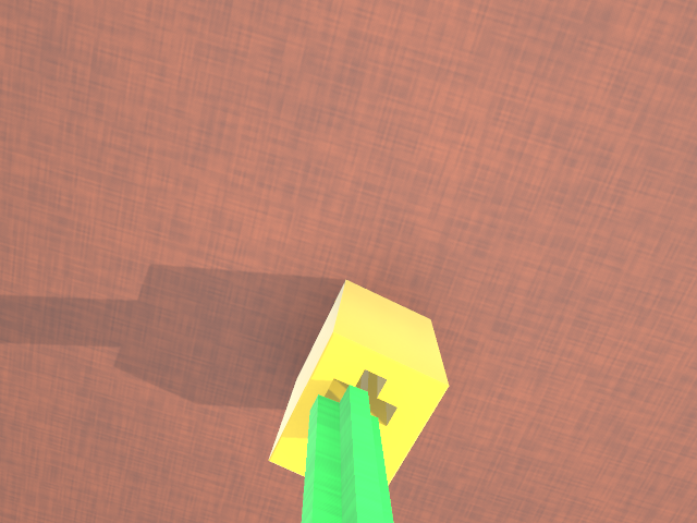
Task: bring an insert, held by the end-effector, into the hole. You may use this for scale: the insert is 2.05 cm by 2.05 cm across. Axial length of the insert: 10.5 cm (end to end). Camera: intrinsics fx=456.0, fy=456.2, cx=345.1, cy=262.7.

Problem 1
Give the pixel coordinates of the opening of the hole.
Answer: (360, 402)

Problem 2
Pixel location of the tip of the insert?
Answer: (344, 414)

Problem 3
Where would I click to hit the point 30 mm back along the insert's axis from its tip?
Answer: (347, 490)

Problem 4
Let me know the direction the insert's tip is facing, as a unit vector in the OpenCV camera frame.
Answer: [-0.03, -0.32, 0.95]

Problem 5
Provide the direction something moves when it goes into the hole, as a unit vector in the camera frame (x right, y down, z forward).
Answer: [0.07, -0.26, 0.96]

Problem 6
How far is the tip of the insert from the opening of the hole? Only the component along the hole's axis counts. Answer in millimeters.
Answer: 1.4 mm

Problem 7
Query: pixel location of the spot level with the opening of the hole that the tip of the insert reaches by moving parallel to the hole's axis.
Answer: (344, 411)

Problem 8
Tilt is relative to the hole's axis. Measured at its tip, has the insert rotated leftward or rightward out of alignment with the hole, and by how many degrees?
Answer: Leftward, 6.1°

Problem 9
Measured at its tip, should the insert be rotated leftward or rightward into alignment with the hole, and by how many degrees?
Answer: Rightward, 6.1°

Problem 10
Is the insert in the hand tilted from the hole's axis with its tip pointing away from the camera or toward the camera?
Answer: toward

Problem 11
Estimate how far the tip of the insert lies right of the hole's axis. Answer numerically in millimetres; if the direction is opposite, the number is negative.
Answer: -4.7

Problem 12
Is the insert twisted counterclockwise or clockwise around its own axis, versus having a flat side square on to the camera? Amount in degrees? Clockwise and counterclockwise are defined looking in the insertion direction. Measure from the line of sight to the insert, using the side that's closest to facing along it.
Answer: clockwise, 27.2 degrees

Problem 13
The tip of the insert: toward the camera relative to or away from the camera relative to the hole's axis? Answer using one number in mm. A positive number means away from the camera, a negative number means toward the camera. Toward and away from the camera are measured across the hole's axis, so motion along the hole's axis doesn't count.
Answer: 3.9
